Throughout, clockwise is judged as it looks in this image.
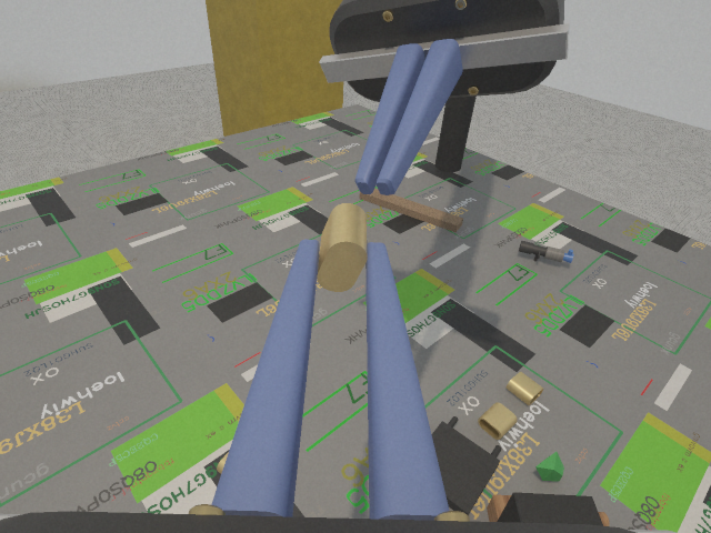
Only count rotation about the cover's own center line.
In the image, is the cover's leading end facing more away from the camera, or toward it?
Away
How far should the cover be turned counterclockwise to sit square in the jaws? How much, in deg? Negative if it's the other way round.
19
